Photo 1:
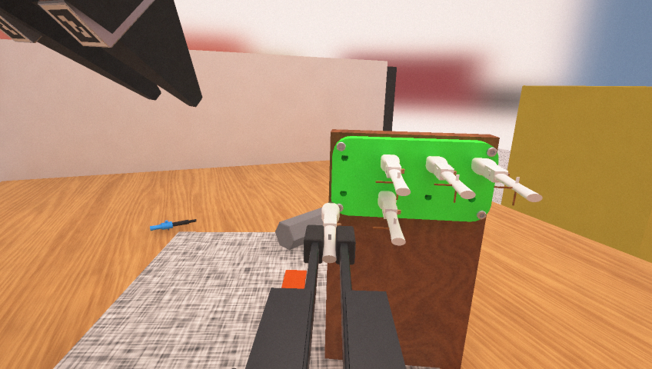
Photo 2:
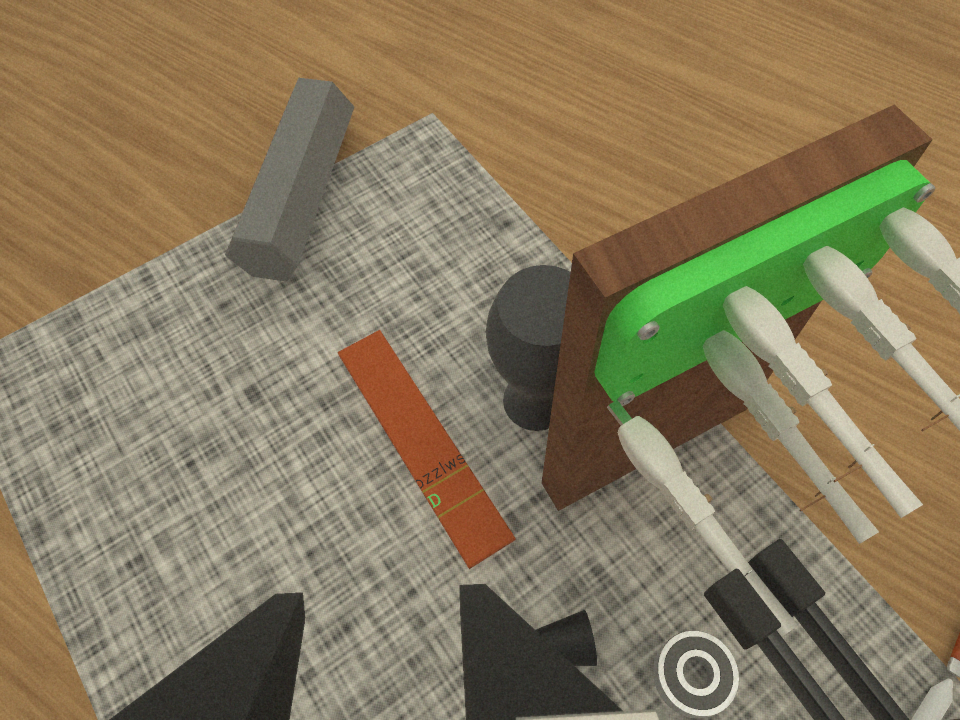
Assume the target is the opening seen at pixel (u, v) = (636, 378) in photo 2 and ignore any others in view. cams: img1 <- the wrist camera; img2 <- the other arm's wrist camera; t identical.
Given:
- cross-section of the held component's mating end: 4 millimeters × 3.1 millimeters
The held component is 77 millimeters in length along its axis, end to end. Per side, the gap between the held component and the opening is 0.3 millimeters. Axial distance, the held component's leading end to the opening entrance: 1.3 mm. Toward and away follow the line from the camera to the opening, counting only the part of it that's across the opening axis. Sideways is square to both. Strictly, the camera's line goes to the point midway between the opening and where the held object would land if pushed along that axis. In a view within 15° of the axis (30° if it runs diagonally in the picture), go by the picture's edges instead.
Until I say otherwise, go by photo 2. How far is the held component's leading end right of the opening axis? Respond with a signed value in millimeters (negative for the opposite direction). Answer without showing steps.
-10.1

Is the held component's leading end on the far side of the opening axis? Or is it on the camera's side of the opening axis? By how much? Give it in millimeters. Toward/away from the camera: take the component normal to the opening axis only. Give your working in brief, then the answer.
Photo 2: tip at [612, 404], opening at [636, 378]
Photo 1: tip at [330, 203], opening at [343, 193]
Let g be the gap along the axis, d the offset away from photo 2's camera, and s the offset to the right in photo 2
s ≈ -10.1 mm
In photo 2 it looks 2.3 mm out along the axis: 0.95 g + 0.3 d + 0.01 s = 2.3
In photo 1 it looks 7.7 mm out along the axis: 0.31 g + 0.86 d - 0.4 s = 7.7
Solving: g = 1.3 mm, d = 3.8 mm
Answer: far side, 3.8 mm

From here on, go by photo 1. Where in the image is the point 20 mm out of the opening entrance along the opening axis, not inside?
[342, 203]

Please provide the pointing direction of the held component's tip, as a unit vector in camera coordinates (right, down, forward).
[0.02, -0.27, 0.96]

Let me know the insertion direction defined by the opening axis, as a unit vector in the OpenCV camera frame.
[0.08, -0.28, 0.96]

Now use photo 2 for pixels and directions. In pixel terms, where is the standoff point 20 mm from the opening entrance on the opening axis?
[675, 433]

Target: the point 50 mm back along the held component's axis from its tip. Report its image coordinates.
[721, 544]

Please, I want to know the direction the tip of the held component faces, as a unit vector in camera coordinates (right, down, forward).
[-0.52, -0.74, 0.42]

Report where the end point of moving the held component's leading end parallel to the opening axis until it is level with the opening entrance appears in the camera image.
[610, 400]

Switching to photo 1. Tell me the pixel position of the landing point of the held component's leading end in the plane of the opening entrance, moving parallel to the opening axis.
[330, 202]
